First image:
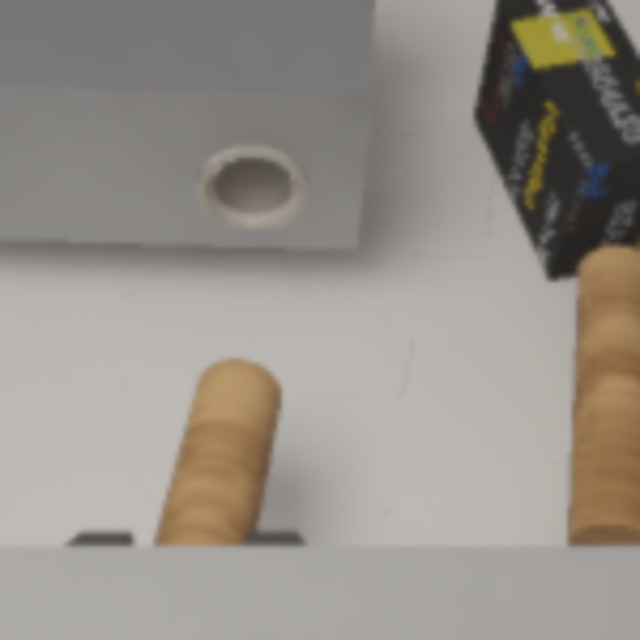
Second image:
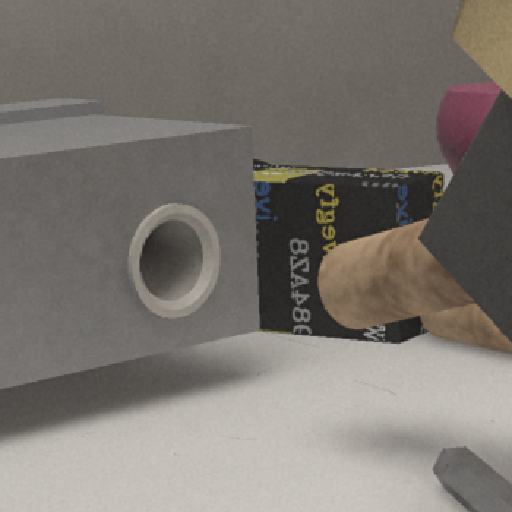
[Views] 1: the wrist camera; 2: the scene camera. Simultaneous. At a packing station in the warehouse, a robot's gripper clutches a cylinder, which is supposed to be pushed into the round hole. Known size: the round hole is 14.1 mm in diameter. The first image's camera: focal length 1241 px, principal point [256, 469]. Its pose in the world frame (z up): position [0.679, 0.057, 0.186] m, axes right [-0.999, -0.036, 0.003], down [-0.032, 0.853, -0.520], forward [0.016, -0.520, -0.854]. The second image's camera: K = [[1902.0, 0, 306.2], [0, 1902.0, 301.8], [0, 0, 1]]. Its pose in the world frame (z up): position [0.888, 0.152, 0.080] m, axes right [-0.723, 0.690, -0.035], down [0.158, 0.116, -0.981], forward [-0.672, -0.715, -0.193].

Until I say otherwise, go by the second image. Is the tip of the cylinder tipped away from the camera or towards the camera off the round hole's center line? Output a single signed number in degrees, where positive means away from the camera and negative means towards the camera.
+10
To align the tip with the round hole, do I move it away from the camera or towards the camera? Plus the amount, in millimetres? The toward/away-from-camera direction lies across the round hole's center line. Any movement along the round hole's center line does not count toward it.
away, 0.7 mm
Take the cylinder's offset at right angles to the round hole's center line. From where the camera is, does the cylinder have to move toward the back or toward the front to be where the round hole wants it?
back
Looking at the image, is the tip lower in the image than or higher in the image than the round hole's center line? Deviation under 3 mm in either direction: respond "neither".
neither
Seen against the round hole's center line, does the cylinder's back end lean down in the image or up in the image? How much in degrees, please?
up, 14 deg
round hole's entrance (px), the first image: [252, 192]
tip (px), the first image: [239, 393]
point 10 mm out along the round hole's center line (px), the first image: [250, 235]
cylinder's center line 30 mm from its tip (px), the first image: [208, 528]
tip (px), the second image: [353, 285]
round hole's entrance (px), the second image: [177, 261]
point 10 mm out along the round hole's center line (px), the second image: [215, 267]
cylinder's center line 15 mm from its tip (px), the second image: [414, 270]
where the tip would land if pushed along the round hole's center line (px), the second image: [174, 257]
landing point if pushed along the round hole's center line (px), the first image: [249, 189]
